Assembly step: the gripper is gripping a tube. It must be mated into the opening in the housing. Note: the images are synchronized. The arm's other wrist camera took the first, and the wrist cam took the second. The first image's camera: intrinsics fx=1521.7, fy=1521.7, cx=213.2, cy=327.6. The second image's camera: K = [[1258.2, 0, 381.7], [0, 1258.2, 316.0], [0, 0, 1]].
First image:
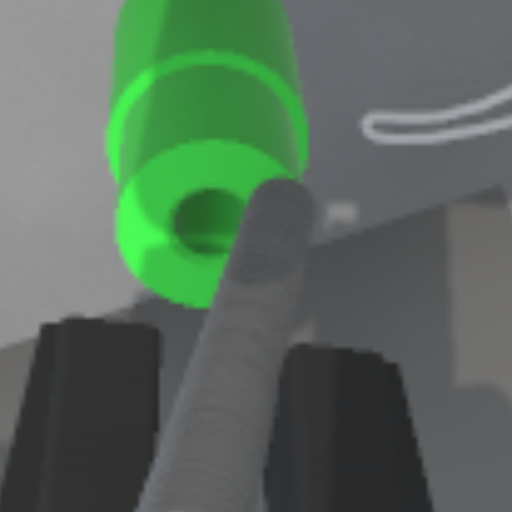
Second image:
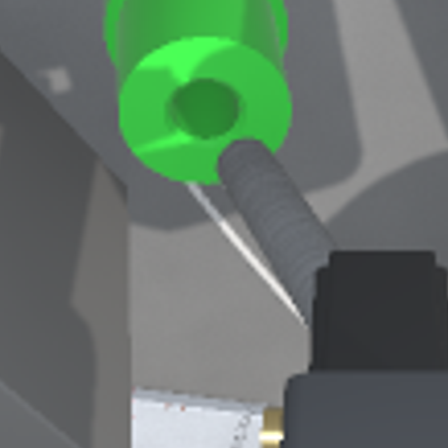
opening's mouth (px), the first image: [212, 226]
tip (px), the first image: [281, 210]
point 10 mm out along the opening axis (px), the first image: [214, 265]
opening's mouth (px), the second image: [205, 113]
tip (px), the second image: [245, 165]
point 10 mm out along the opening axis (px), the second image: [209, 152]
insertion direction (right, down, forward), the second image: [-0.16, -0.66, 0.73]
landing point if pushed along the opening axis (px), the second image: [243, 156]
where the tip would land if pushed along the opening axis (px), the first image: [280, 201]
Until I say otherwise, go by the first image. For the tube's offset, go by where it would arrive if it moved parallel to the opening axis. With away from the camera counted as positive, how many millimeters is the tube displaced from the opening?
-2.9 mm
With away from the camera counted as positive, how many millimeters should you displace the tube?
2.9 mm
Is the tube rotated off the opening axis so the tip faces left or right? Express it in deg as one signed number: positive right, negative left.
7
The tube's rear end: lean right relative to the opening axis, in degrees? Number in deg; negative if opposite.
-7
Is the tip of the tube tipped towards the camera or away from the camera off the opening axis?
away
